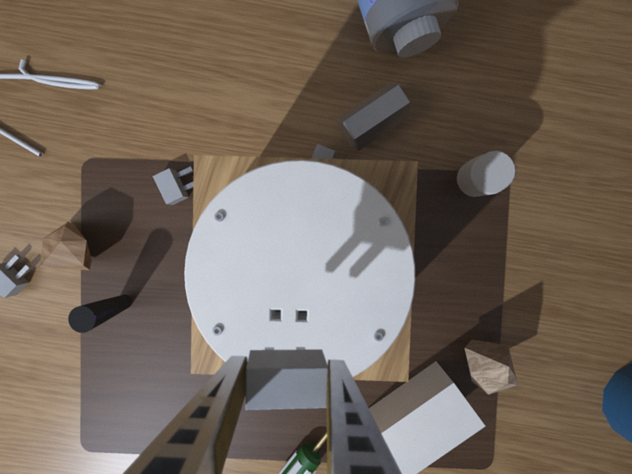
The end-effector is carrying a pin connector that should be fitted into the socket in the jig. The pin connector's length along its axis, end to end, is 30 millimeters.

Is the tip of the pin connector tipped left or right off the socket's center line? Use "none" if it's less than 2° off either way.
Left

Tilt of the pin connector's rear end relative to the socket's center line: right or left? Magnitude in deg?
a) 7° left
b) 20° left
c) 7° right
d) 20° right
c

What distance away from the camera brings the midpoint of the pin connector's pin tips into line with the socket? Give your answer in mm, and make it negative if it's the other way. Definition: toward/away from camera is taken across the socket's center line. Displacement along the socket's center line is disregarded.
-7.2

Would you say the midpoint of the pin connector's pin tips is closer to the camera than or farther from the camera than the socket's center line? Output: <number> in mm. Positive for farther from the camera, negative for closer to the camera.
7.2

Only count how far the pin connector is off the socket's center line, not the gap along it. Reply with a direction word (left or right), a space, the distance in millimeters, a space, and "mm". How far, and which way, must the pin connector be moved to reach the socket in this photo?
left 2.9 mm

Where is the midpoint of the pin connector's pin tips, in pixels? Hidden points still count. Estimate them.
[284, 351]

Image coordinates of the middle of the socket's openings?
[289, 315]

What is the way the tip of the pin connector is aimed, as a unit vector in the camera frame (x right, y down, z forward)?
[-0.11, -0.06, 0.99]

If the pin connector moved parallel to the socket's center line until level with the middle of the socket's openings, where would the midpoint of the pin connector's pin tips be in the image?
[290, 332]

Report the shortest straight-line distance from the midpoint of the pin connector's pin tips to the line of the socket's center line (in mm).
7.8 mm
